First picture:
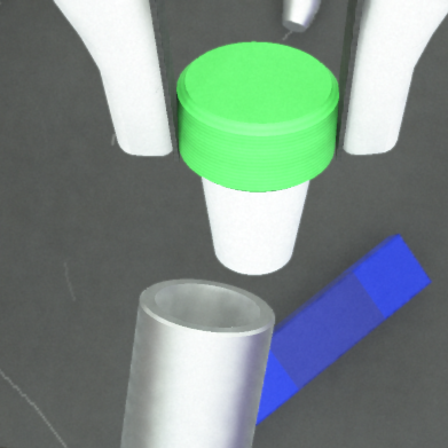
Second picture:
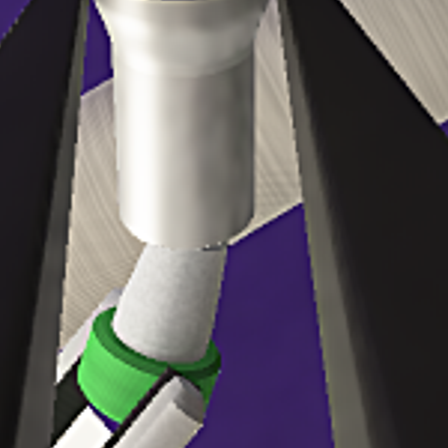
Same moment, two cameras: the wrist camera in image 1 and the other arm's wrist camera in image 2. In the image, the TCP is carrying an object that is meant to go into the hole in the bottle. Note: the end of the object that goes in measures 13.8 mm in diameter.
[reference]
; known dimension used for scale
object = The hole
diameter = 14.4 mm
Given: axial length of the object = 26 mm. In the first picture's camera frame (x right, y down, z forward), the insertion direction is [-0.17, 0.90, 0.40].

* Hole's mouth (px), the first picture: [208, 304]
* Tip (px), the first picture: [253, 248]
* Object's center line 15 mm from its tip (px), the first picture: [256, 157]
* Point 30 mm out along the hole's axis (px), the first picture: [242, 84]
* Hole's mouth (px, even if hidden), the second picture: [187, 208]
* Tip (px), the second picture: [192, 232]
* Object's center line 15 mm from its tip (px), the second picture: [162, 328]
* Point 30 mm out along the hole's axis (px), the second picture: [190, 380]
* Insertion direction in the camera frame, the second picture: [-0.01, -0.92, -0.39]
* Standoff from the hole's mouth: 8.1 mm
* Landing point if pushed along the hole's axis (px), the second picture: [192, 184]
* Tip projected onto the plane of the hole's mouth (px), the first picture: [244, 303]
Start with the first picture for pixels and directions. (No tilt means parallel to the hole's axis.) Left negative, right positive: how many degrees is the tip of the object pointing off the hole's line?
6°
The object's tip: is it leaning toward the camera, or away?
away
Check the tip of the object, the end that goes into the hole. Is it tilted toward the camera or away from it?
Away from it
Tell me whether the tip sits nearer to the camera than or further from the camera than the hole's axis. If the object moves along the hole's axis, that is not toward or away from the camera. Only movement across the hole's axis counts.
Further
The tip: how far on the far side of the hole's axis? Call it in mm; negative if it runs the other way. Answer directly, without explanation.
2.5
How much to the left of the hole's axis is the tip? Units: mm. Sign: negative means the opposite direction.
-4.8
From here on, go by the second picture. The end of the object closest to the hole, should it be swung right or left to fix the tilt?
It should be swung left.
